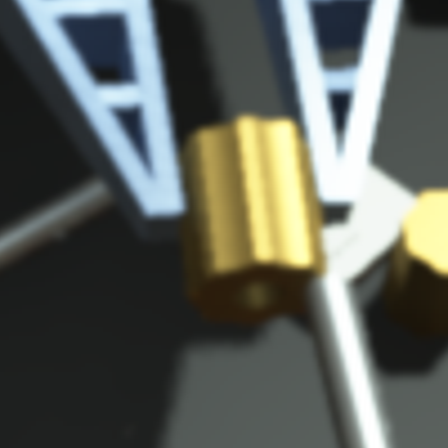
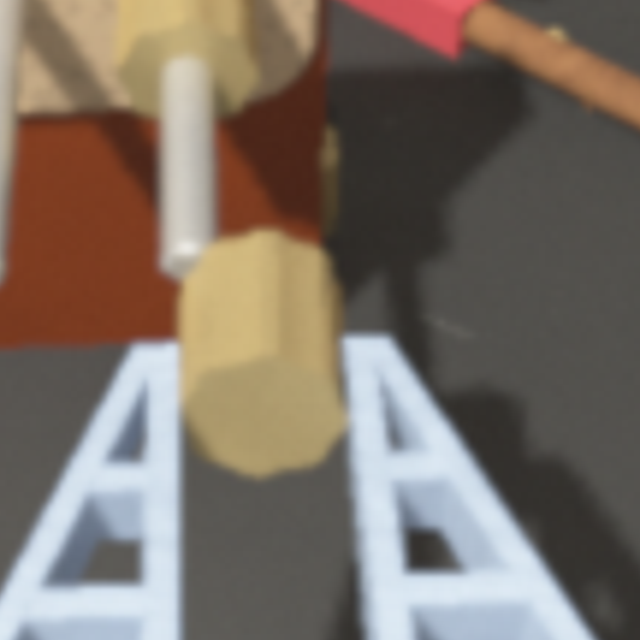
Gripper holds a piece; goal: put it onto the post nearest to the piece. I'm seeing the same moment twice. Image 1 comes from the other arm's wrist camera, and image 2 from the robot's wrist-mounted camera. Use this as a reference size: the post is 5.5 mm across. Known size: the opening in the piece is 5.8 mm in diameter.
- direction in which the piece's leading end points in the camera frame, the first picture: [0.08, 0.95, -0.30]
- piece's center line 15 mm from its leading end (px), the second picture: (262, 397)
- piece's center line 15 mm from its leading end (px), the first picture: (243, 175)
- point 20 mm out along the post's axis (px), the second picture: (193, 437)
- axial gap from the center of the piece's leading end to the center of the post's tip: 1.5 mm
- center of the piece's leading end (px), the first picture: (259, 295)
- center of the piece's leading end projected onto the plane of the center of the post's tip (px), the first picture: (261, 306)
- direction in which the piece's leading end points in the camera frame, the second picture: [0.01, -0.65, 0.76]
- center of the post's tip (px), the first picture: (326, 288)
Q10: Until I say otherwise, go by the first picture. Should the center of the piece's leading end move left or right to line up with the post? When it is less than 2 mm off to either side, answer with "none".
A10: right
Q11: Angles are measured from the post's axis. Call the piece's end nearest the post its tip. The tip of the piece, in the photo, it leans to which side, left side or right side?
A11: left
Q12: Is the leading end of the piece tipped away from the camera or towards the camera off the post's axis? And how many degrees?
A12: away, 9°
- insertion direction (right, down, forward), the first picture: [0.13, 0.88, -0.47]
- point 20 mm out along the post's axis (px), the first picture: (292, 148)
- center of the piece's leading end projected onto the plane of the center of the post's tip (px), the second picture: (260, 278)
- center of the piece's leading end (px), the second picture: (261, 289)
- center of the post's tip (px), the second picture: (190, 266)
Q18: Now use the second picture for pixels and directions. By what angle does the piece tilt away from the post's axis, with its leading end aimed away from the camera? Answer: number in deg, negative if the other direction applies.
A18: 10
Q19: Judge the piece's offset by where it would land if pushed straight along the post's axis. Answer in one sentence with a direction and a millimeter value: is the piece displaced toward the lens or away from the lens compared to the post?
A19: It is displaced 2.2 mm away from the lens.
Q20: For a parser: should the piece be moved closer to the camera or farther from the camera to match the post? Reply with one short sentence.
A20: It should be moved closer to the camera.
